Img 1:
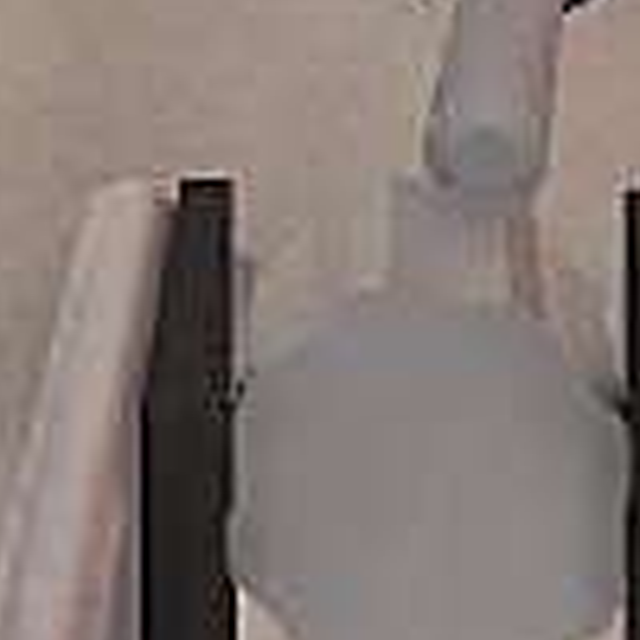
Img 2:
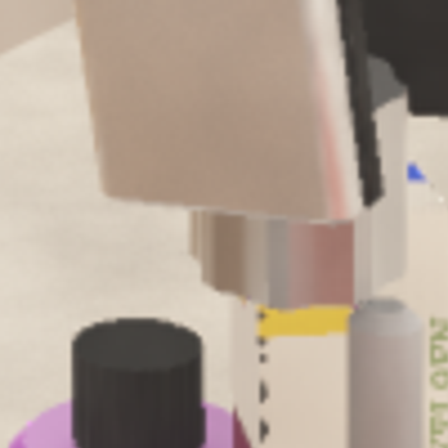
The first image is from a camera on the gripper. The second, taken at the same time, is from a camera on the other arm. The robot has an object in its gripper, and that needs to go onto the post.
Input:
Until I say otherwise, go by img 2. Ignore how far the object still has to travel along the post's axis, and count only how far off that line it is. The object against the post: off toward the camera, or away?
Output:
away
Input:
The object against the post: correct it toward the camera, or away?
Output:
toward the camera
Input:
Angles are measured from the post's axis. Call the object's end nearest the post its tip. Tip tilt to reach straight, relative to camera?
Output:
5° toward the camera.
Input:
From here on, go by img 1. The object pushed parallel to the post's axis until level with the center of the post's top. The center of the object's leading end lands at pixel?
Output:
(430, 353)
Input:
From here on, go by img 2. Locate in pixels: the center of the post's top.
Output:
(384, 305)
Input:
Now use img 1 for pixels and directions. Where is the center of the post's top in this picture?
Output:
(483, 162)
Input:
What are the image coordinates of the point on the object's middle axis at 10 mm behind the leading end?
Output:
(429, 447)
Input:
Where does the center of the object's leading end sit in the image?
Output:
(428, 360)
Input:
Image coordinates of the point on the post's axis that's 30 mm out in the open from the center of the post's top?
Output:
(435, 442)
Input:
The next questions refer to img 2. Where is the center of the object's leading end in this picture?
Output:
(297, 262)
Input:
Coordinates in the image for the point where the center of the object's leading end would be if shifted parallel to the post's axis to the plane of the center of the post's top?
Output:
(297, 272)
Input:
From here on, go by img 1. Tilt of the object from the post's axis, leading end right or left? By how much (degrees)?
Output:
4° left
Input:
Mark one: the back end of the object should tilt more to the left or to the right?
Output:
left
